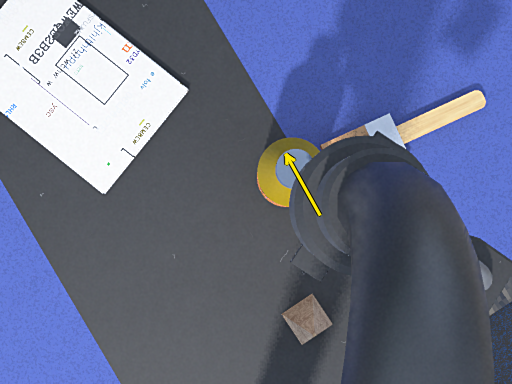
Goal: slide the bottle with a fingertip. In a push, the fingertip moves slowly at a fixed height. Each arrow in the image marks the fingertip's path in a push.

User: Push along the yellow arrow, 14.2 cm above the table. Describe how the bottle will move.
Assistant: It starts to tip over.
